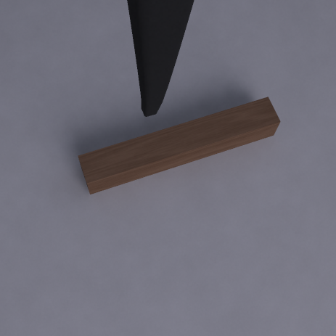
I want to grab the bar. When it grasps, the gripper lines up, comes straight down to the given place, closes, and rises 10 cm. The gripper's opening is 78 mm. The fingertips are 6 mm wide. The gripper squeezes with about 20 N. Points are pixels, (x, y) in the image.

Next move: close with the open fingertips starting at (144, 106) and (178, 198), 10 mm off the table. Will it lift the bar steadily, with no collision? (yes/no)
yes
